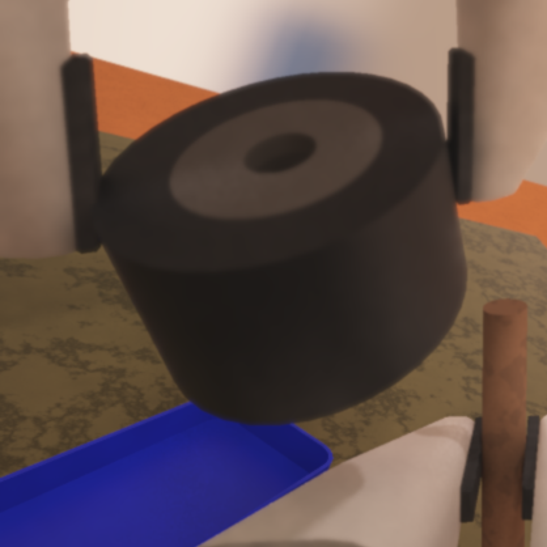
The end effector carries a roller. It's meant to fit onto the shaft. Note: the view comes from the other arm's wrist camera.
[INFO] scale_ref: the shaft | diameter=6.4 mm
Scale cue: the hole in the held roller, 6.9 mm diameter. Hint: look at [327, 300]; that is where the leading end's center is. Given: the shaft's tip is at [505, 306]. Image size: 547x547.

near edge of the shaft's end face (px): [507, 315]
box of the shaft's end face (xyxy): [482, 298, 527, 315]
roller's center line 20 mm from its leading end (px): [285, 166]
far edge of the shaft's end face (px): [502, 298]
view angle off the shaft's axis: 69°
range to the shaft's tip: 11.0 cm
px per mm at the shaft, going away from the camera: 2.7
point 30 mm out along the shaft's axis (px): [507, 102]
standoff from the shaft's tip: 8.0 mm
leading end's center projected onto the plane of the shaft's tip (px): [328, 366]
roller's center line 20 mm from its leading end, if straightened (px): [326, 132]

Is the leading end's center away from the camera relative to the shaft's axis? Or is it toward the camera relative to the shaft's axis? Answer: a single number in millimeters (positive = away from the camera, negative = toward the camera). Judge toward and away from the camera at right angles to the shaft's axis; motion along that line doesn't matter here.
-14.1

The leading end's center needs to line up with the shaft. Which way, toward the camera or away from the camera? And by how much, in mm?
away, 14.1 mm

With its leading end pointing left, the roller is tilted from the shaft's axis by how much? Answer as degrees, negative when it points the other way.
-8

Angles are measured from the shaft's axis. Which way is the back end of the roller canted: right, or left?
It's canted left.

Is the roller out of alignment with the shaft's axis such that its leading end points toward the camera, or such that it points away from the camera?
away

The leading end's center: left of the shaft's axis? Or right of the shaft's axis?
left

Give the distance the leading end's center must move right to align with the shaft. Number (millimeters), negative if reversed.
22.3
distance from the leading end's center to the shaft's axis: 26.4 mm
